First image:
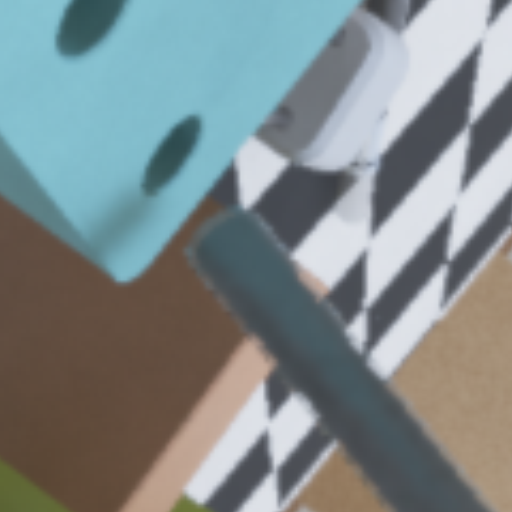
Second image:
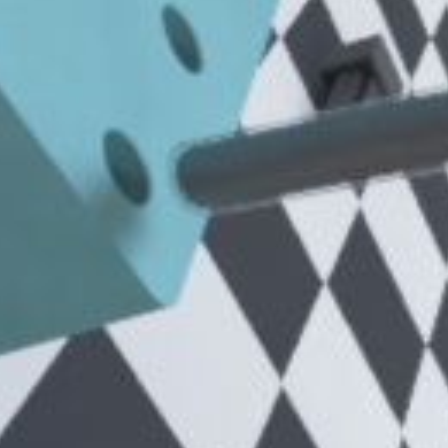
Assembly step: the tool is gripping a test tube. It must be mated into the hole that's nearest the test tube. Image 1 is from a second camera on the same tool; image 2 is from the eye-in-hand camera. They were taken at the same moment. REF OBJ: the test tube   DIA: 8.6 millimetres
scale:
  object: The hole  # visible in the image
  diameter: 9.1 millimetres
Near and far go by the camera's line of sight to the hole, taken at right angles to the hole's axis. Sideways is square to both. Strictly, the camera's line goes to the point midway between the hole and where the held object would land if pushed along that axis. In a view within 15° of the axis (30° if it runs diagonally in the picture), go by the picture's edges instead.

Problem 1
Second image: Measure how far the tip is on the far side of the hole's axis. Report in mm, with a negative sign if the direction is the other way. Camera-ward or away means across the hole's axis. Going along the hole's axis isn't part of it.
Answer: -2.0
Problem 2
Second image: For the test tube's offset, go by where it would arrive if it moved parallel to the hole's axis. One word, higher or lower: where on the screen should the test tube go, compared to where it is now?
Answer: higher
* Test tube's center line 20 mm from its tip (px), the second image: (331, 151)
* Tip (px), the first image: (217, 231)
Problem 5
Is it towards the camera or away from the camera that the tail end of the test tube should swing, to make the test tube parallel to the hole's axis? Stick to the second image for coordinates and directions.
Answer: Away
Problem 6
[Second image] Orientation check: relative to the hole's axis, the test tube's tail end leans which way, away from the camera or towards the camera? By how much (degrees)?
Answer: 15 degrees towards
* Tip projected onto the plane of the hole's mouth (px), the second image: (133, 197)
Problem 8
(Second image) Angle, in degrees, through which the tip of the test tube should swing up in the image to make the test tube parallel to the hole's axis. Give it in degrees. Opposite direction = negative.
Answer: -4
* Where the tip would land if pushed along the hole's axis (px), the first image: (158, 187)
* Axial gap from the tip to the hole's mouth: 7.6 mm
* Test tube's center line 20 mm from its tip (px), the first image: (338, 382)
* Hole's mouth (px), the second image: (129, 167)
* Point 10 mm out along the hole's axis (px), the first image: (253, 214)
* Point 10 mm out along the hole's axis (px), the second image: (204, 144)
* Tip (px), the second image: (190, 180)
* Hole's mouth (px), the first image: (173, 155)
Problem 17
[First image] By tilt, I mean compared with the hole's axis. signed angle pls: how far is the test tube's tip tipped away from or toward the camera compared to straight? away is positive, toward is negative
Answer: +5°
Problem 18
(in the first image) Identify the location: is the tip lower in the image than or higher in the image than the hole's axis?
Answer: Lower
